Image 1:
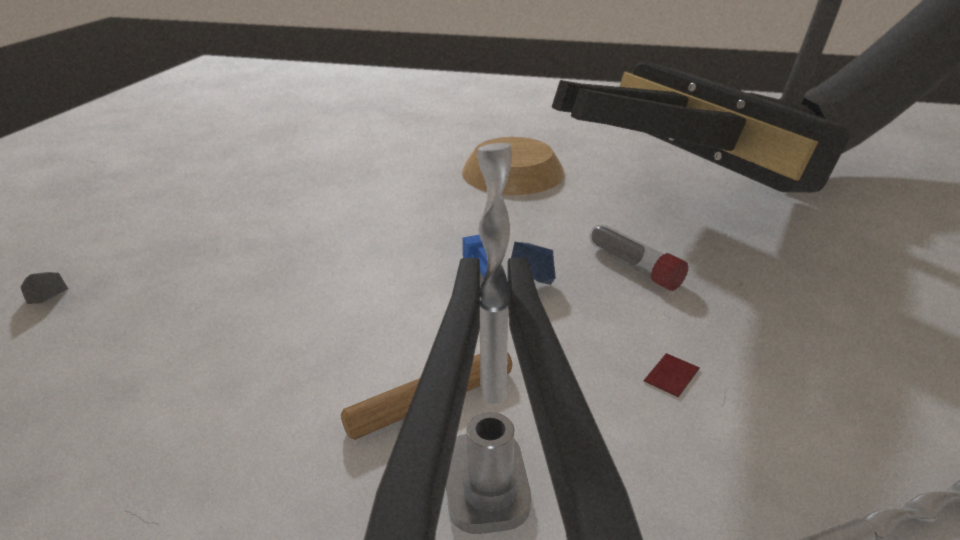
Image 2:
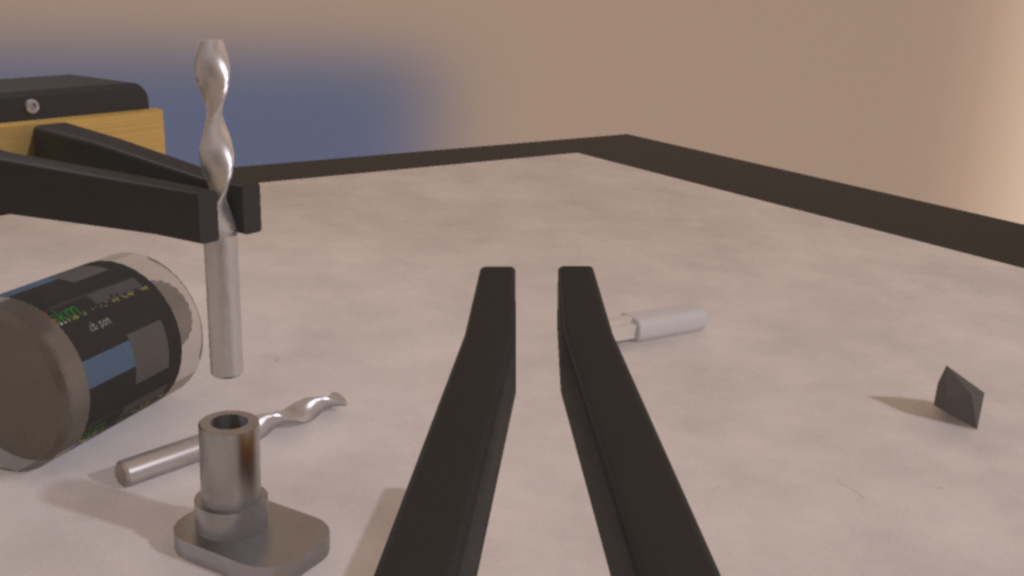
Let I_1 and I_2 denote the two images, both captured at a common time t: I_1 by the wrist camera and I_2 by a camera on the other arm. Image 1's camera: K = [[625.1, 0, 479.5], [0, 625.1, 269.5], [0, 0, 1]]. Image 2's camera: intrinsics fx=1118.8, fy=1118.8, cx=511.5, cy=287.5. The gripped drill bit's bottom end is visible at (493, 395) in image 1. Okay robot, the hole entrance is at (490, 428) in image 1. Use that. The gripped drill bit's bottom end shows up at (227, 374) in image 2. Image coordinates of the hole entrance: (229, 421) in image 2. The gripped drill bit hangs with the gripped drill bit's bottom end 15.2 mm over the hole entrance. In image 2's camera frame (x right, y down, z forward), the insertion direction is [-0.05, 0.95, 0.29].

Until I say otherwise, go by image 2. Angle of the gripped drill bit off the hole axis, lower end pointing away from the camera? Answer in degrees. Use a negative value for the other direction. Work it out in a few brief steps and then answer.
If it were straight, the gripped drill bit would be seen about 69° from end-on
It's seen about 70° from end-on
Its top leans 70 - 69 = 1° farther from the camera, so its lower end points closer to the camera
Answer: -1
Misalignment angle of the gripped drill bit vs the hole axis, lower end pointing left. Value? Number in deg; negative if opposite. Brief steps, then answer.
Lower end at (227, 374)
50 mm back along its center line: (218, 201)
If it were straight, that would be at (222, 202)
The difference has a component of 3.5 px left
At about 3.81 px/mm, that's 3.5 / 3.81 = 0.9 mm
Its top leans asin(0.9 / 50) = 1° that way, so its lower end points right
Answer: -1
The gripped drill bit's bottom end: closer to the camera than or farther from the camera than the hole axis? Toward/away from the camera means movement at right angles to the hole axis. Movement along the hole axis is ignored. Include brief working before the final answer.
Image 2: lower end at (227, 374), hole at (229, 421)
Image 1: lower end at (493, 395), hole at (490, 428)
Let g be the gap along the axis, d the offset away from image 2's camera, and s the offset to the right in image 2
s ≈ -0.1 mm
In image 2 it looks 13.3 mm out along the axis: 0.91 g + 0.4 d = 13.3
In image 1 it looks 11.2 mm out along the axis: 0.68 g - 0.58 d + 0.45 s = 11.2
Solving: g = 15.3 mm, d = -1.5 mm
Answer: Closer
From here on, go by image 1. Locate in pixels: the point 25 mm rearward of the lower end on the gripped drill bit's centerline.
(493, 341)
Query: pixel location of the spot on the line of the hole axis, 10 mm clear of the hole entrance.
(490, 408)
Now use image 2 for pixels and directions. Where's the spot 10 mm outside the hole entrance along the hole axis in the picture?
(228, 389)
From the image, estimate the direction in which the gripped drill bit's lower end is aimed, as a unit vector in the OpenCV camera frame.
[-0.02, 0.96, 0.28]
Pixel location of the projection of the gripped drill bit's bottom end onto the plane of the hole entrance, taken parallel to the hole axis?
(228, 424)
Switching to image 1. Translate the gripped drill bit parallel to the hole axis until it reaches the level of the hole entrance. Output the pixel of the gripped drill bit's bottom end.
(493, 426)
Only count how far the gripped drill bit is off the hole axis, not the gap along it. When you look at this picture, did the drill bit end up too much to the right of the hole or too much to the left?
right
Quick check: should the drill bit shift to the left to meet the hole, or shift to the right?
It should shift to the left.
